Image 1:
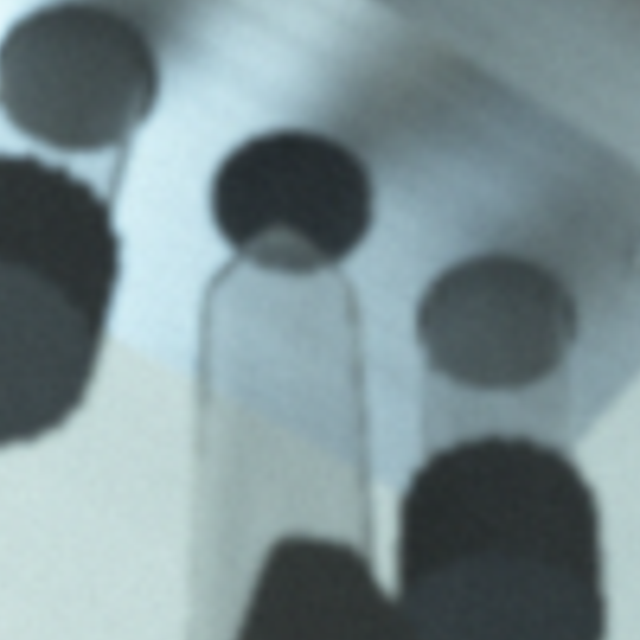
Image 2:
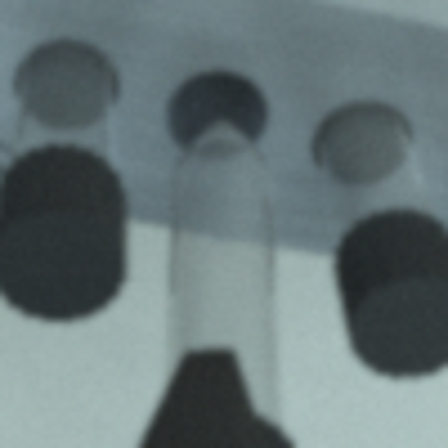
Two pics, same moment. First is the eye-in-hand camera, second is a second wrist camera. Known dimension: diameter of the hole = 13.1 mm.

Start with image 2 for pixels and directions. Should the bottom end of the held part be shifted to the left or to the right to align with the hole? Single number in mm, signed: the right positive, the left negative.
-0.4
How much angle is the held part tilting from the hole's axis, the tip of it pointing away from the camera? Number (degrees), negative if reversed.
-2.2
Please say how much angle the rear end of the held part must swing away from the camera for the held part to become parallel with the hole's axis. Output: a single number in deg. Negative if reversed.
-2.2
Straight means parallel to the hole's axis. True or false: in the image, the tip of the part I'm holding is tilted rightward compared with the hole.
True
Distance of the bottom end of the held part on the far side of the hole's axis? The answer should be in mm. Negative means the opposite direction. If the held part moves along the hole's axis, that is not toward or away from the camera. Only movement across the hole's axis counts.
-0.8
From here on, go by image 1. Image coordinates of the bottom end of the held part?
(279, 244)
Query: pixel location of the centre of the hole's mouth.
(291, 203)
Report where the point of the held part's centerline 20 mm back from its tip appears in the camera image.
(280, 385)
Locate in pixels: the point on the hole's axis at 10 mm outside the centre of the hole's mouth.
(282, 268)
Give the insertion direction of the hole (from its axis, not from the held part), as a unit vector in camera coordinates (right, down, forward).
[0.13, -0.65, 0.75]
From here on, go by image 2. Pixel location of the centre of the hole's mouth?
(217, 115)
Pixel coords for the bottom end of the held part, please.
(222, 130)
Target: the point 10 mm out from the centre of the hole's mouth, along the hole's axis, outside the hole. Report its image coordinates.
(222, 157)
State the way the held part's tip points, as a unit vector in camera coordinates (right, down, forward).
[0.00, -0.48, 0.88]
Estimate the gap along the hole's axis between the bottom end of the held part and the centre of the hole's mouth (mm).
5.2
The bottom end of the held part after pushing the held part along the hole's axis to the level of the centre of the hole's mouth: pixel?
(219, 109)
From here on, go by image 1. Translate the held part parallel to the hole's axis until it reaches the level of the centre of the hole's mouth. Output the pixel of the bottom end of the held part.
(283, 210)
